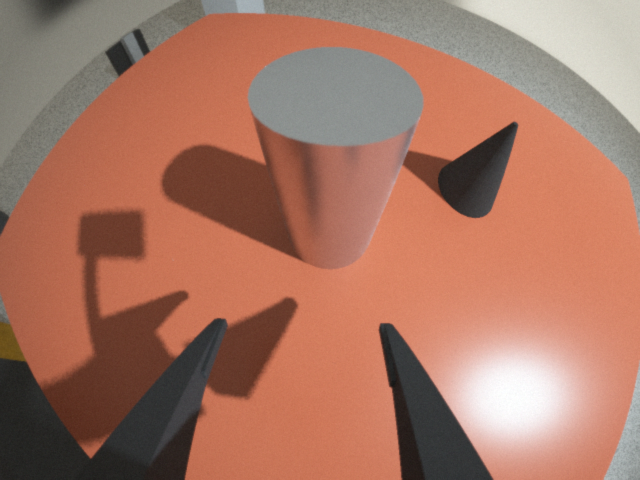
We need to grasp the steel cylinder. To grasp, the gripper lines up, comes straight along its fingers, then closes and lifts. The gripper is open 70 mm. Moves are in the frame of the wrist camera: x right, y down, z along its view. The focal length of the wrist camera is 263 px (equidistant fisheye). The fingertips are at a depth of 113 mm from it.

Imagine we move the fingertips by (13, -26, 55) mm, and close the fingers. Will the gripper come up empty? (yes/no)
yes

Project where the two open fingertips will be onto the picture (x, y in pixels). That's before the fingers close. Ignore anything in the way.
(273, 258) and (380, 259)
